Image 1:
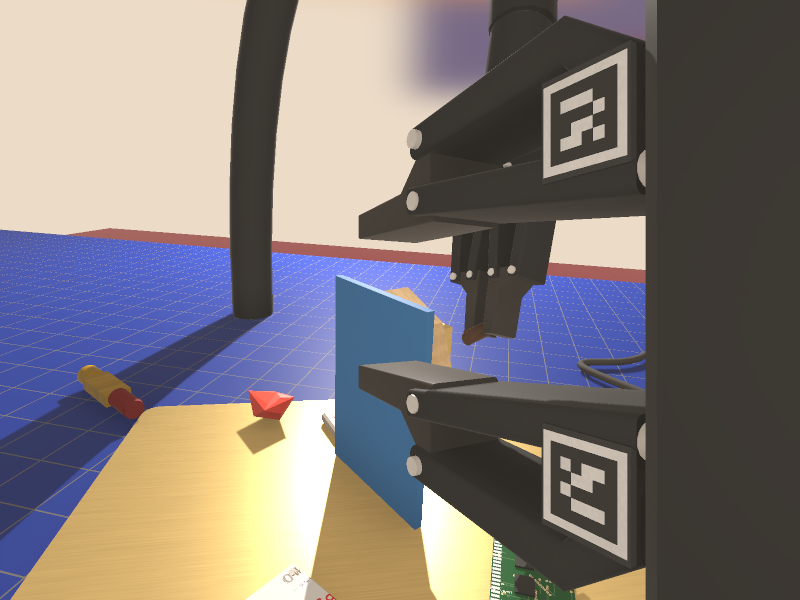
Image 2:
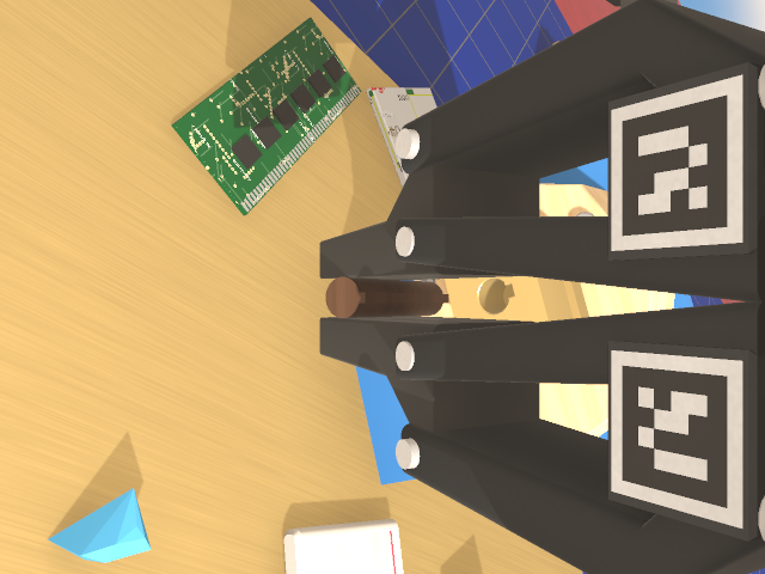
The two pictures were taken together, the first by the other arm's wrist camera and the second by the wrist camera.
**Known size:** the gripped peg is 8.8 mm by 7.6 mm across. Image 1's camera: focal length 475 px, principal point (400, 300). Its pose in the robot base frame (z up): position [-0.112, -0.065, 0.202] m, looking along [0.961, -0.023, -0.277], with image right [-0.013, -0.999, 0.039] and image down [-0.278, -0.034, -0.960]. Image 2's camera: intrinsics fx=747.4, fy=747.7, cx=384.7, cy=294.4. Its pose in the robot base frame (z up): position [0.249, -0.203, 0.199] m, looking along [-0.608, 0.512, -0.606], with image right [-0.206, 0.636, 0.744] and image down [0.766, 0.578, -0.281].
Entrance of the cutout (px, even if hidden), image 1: (436, 342)
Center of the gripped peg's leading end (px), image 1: (466, 339)
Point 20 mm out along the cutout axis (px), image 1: (462, 336)
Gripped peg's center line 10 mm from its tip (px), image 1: (478, 333)
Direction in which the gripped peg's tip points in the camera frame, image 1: [-0.77, 0.28, -0.57]
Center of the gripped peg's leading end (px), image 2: (428, 298)
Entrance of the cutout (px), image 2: (493, 296)
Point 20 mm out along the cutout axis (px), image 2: (446, 296)
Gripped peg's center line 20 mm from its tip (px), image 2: (381, 298)
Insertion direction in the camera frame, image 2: [0.63, 0.00, 0.78]
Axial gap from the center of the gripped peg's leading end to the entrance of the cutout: 23 mm
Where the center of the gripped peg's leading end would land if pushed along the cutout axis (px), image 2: (484, 298)
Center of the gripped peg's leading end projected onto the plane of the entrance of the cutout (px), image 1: (436, 347)
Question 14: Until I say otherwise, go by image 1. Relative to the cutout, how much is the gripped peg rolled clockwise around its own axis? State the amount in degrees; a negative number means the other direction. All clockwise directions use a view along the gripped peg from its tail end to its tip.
16
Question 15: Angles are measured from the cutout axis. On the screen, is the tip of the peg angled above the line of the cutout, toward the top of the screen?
No
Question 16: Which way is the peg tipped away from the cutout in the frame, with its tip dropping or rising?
dropping
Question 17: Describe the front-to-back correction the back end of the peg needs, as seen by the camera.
Leaning away from the camera
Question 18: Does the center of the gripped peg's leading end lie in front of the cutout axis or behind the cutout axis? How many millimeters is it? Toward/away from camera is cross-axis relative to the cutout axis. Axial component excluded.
1 mm behind
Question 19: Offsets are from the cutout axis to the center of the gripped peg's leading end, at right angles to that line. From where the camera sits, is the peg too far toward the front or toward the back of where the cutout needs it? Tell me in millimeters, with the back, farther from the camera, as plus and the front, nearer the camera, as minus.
+1 mm
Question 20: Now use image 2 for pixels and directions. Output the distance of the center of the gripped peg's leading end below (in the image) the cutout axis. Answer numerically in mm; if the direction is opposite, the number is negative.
1
